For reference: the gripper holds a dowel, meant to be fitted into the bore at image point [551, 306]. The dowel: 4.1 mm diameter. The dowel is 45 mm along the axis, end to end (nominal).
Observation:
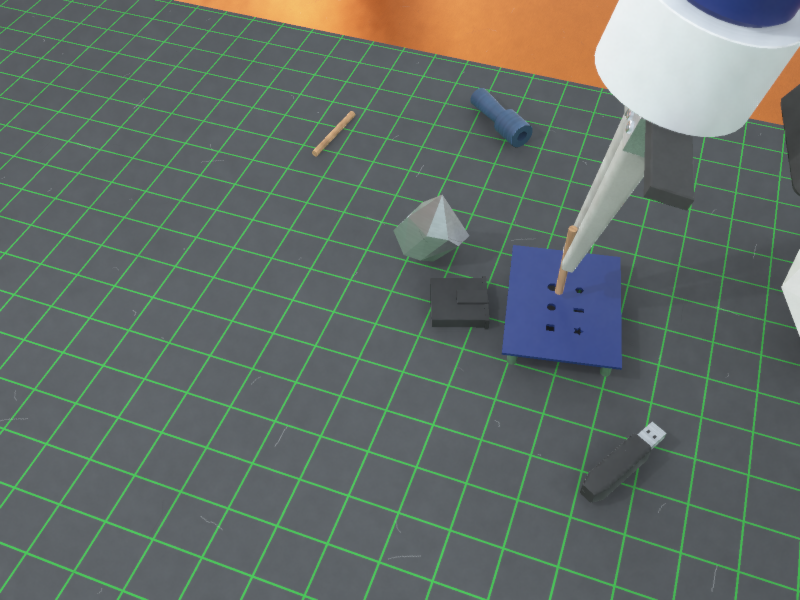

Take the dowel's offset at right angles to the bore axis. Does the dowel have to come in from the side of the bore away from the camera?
Yes
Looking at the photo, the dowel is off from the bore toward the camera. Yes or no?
No
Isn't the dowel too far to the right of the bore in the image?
Yes
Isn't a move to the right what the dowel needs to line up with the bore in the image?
No
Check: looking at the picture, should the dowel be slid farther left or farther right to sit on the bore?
Farther left
